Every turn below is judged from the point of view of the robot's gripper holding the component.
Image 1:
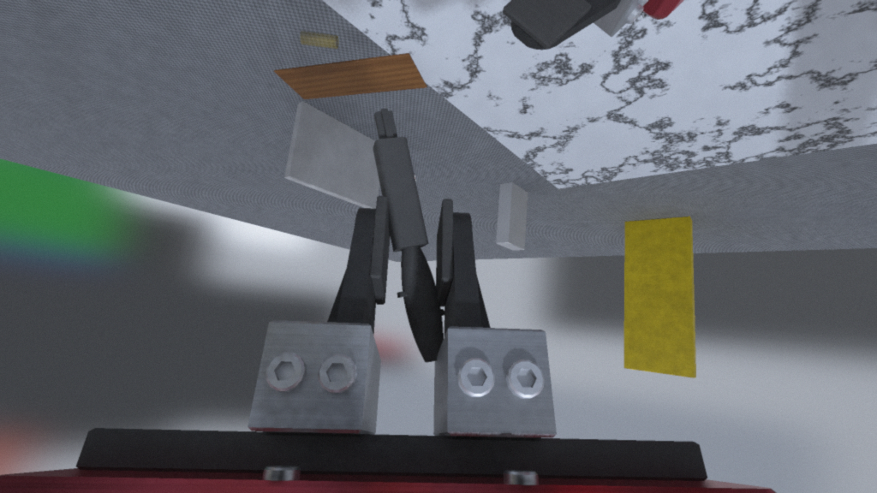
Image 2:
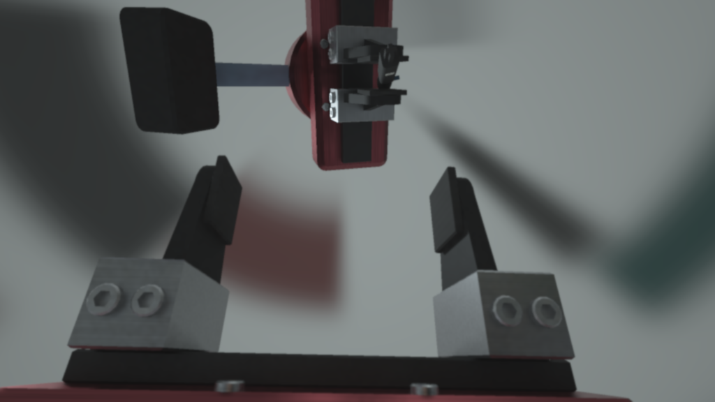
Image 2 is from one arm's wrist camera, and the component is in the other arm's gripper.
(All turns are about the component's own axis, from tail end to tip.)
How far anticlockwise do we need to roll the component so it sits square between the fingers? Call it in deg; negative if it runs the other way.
12
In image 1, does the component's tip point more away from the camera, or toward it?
Away
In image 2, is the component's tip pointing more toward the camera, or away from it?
Toward
